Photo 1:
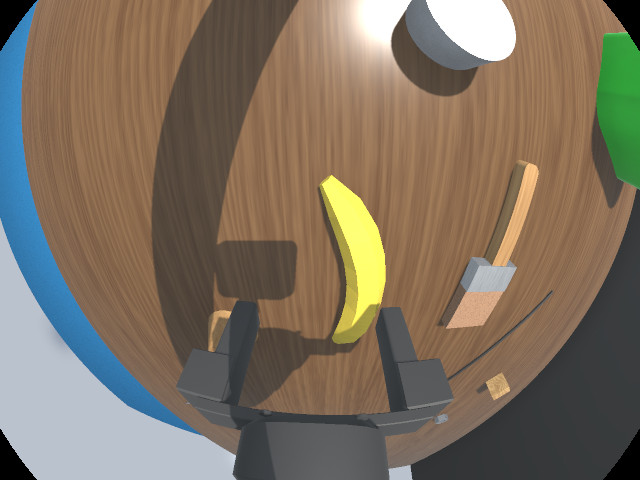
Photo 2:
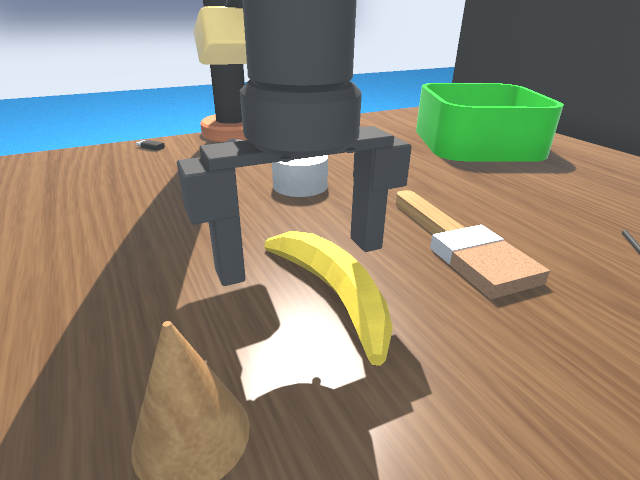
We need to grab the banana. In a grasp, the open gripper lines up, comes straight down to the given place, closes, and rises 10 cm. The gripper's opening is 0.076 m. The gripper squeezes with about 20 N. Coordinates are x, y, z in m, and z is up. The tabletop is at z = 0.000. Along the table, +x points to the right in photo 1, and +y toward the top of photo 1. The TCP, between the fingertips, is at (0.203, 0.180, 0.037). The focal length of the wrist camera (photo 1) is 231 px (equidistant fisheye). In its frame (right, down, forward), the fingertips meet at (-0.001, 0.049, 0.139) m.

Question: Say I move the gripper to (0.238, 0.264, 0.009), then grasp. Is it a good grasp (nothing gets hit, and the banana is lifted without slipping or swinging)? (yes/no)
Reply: no

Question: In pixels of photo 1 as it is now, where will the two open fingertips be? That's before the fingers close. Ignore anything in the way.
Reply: (313, 167) and (439, 178)

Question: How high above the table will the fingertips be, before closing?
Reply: 0.009 m
